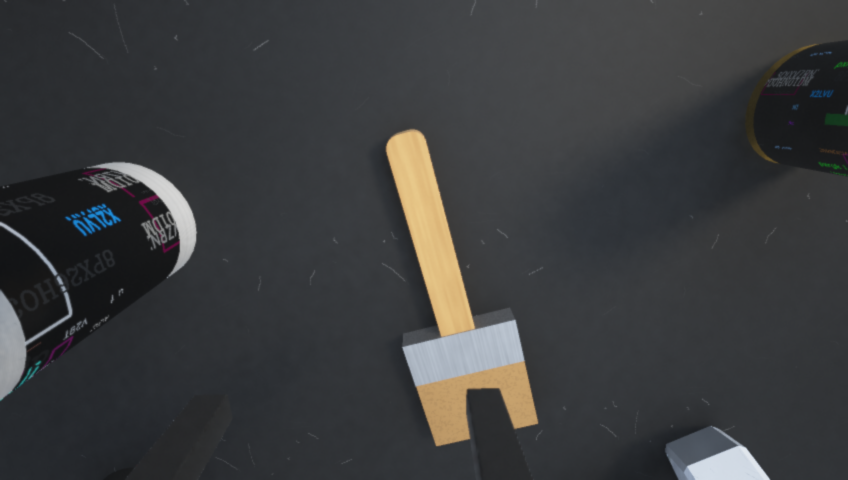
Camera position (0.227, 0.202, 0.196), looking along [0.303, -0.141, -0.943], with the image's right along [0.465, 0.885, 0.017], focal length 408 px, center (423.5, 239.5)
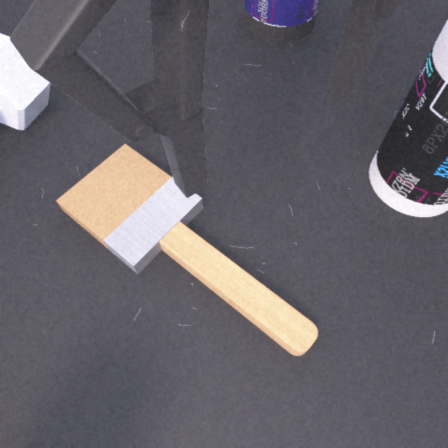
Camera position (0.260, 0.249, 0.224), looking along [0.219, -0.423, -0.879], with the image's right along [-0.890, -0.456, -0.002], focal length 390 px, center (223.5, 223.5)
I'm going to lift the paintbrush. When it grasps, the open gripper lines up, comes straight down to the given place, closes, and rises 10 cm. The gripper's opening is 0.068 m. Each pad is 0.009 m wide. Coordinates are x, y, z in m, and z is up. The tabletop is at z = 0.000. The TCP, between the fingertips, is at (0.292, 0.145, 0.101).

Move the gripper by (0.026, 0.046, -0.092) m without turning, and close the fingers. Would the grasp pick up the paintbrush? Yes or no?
Yes

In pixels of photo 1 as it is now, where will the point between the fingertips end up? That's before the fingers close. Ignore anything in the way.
(482, 275)

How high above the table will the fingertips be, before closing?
0.009 m

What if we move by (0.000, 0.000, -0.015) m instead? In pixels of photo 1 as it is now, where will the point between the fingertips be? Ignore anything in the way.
(355, 371)

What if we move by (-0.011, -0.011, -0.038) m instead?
(322, 322)
